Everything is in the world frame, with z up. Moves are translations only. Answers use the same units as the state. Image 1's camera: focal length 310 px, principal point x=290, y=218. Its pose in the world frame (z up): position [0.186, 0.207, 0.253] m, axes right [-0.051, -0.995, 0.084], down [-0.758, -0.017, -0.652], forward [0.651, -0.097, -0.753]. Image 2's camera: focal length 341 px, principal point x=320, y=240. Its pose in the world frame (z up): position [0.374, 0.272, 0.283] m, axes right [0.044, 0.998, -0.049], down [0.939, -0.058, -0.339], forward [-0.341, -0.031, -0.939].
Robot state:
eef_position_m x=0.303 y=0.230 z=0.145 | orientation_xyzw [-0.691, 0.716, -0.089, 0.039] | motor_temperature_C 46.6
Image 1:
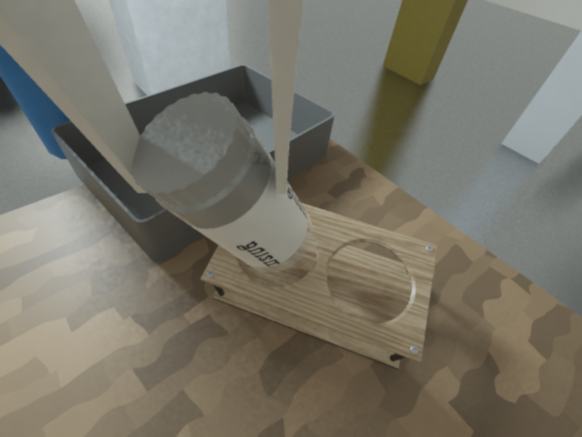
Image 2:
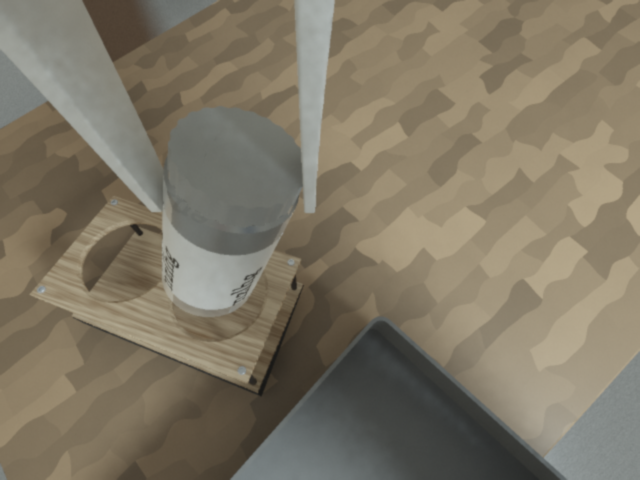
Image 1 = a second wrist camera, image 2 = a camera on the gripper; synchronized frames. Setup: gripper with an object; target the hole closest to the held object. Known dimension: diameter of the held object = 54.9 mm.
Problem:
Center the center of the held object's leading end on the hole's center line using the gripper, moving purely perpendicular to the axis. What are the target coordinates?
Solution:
x=0.305 y=0.230 z=0.145

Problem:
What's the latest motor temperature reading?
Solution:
46.6 C
